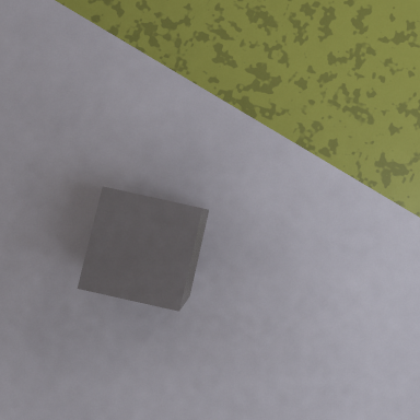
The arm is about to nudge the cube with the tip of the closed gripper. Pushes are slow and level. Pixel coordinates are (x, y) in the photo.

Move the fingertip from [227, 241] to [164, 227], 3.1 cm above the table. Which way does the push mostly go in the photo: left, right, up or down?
left

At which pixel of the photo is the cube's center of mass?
[149, 245]

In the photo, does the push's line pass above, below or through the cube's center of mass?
Above it

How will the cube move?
It slides, and turns counterclockwise by about 20° (seen from above).
